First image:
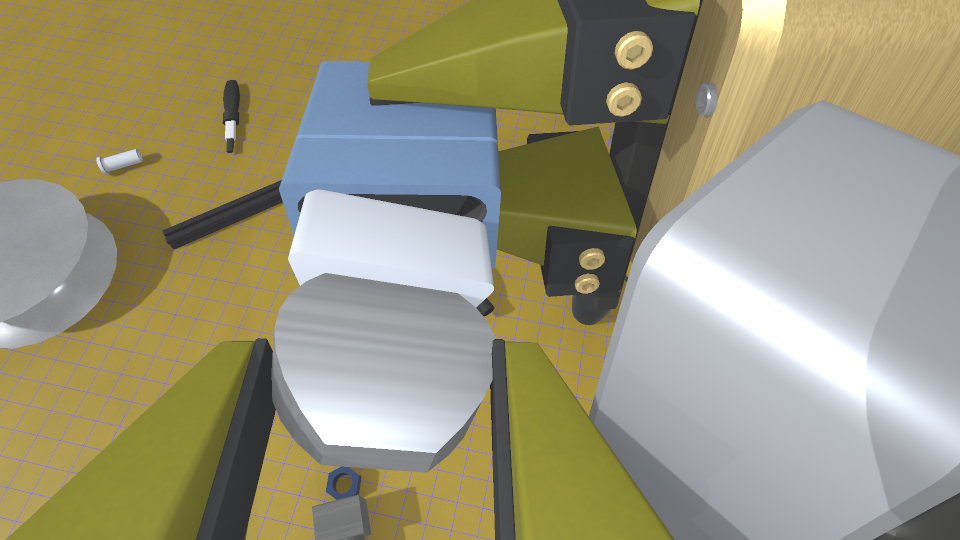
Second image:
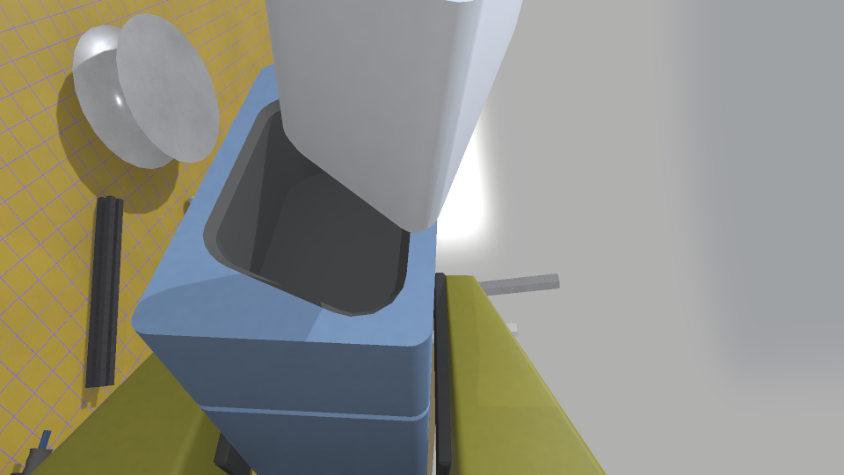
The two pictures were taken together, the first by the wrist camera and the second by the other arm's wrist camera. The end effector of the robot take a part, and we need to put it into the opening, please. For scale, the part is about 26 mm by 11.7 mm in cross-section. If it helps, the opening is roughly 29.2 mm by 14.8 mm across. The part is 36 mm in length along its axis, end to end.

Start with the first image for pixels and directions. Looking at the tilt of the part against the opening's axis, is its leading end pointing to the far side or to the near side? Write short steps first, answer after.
Leading end at [393, 233]
30 mm back along its center line: [381, 406]
If it were straight, that would be at [370, 421]
The difference has a component of 14.4 px to the near side
At about 4.07 px/mm, that's 14.4 / 4.07 = 3.5 mm
Its tail end leans asin(3.5 / 30) = 7° that way, so its leading end points to the far side
=> Far side
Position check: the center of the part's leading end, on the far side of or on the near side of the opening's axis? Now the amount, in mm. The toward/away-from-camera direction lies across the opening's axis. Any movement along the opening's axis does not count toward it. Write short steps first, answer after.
The first image: leading end at [393, 233], opening at [395, 230]
The second image: leading end at [406, 94], opening at [324, 166]
Let g be the gap along the axis, d the offset away from the first image's camera, and s the offset to the right in the first image
s ≈ -0.2 mm
In the first image it looks 0.5 mm out along the axis: 0.71 g + 0.7 d = 0.5
In the second image it looks 6.9 mm across the axis (right is positive): -0.89 d - 0.45 s = 6.9
Solving: g = 8.2 mm, d = -7.7 mm
=> Near side, 7.7 mm
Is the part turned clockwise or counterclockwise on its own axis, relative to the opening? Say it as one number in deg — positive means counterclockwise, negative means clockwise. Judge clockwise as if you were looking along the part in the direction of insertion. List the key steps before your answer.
Across its leading end, its midline runs from [310, 219] to [470, 247]
Matched to the opening, that would run from [311, 236] to [473, 231]
So it's rolled about 15° clockwise
=> -15
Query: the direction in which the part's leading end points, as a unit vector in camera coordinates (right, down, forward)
[-0.07, -0.68, 0.73]
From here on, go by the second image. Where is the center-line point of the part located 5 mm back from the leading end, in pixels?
[412, 31]
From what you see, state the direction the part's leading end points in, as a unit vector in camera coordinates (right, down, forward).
[-0.11, 0.62, 0.78]
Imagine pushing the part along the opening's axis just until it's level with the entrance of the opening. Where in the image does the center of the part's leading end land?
[408, 177]
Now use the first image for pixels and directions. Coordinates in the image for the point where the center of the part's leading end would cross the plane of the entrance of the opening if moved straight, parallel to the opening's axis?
[398, 197]
